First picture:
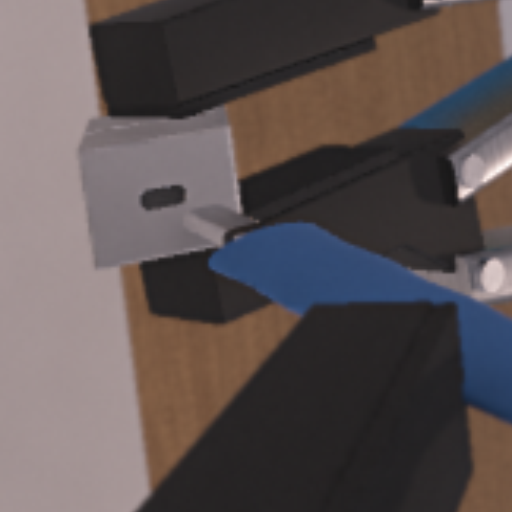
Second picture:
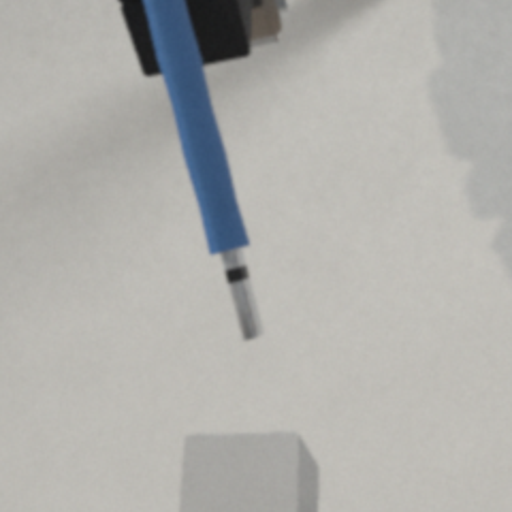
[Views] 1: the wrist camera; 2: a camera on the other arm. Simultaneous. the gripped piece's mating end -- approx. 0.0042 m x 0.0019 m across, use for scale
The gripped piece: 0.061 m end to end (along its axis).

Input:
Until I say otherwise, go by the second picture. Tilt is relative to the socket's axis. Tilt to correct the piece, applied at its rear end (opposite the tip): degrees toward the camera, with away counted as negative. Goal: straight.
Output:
-27°
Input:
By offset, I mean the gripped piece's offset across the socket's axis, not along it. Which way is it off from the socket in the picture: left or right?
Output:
Left
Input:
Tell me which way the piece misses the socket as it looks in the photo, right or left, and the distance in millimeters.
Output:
Left, 0.7 millimeters
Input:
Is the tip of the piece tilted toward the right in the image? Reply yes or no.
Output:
yes
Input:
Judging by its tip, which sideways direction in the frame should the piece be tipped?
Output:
Left
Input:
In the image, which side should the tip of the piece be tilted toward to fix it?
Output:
Left
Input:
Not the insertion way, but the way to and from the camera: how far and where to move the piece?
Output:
3.5 mm farther from the camera
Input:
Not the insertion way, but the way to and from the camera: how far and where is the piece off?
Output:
3.5 mm too close to the camera
